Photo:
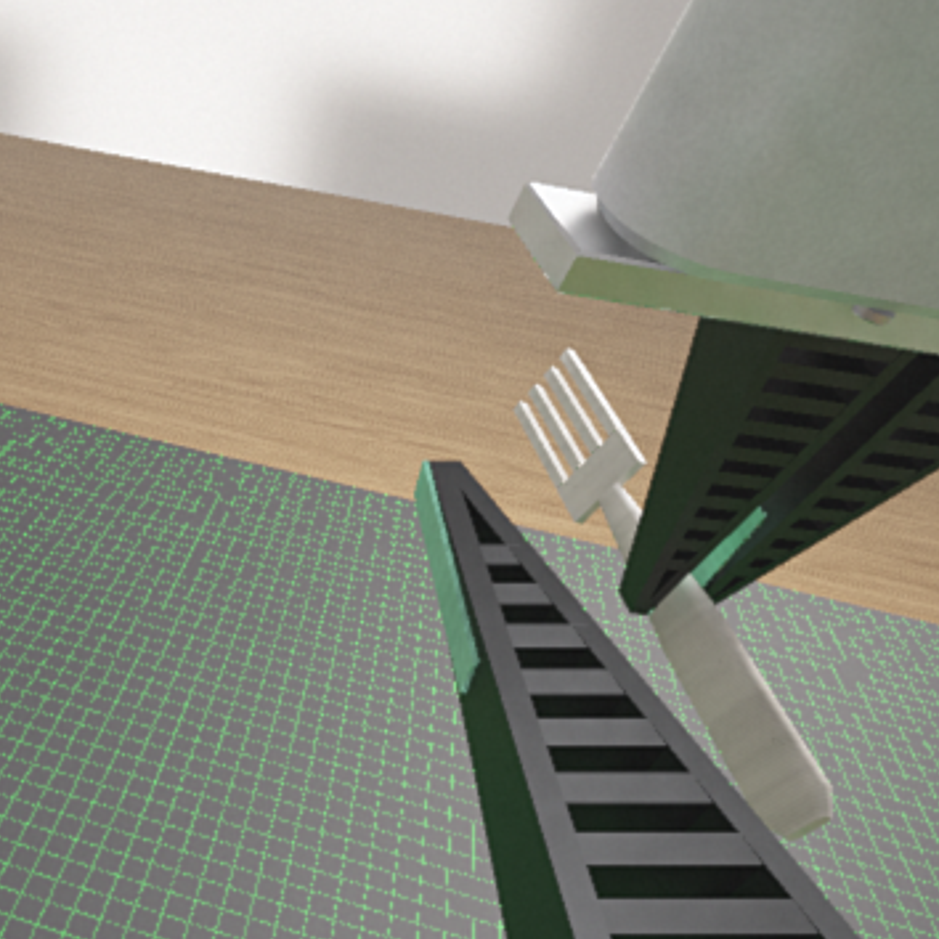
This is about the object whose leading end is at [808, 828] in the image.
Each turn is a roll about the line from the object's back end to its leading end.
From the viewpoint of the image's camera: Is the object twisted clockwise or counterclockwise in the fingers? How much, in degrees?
clockwise, 13°
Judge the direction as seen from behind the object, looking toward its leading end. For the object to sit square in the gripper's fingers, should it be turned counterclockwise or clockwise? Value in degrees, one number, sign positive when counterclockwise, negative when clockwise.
-13
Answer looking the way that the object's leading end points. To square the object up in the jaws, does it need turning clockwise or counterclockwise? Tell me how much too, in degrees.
clockwise, 13°
